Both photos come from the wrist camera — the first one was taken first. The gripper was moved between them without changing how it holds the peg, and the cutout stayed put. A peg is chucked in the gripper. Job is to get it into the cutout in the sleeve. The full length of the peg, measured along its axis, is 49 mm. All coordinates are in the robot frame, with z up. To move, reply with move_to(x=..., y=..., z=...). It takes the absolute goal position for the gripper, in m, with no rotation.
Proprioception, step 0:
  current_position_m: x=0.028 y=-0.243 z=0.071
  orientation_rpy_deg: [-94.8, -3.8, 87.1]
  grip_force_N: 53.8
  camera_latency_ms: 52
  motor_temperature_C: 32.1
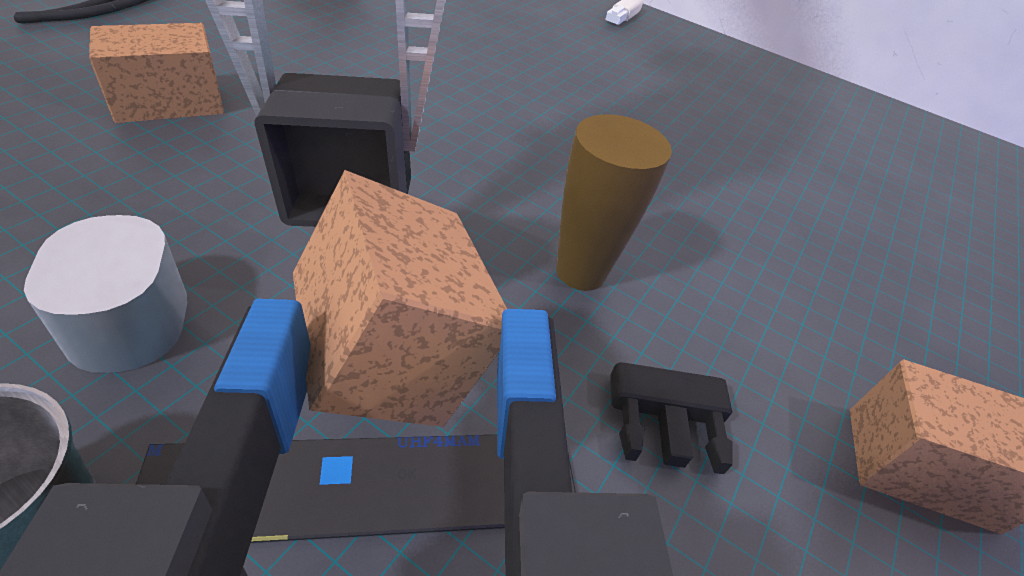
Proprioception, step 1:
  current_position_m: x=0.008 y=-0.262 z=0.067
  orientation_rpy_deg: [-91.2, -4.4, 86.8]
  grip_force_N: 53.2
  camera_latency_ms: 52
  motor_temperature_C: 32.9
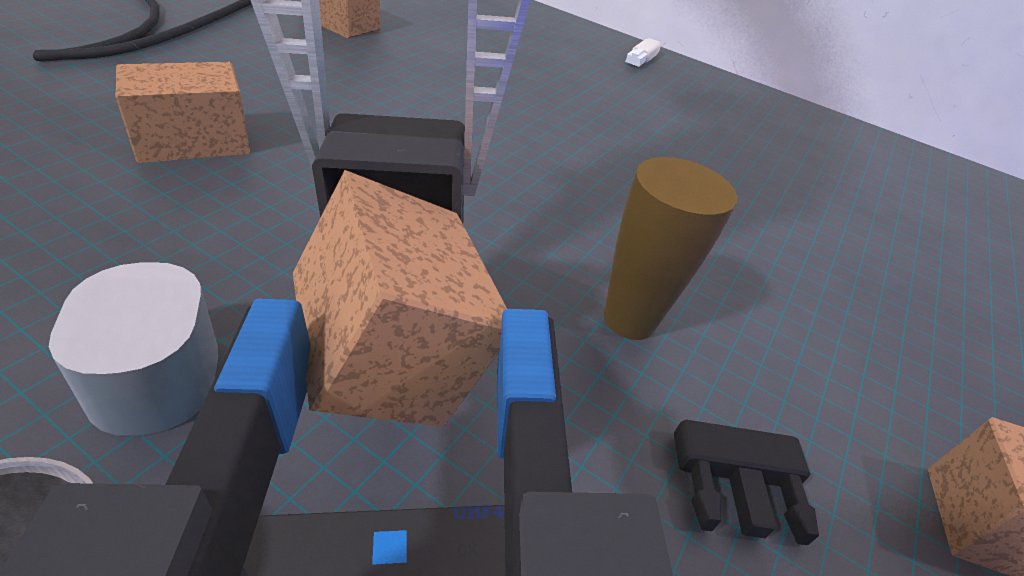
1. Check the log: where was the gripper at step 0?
x=0.028 y=-0.243 z=0.071
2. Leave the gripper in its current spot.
move_to(x=0.008, y=-0.262, z=0.067)
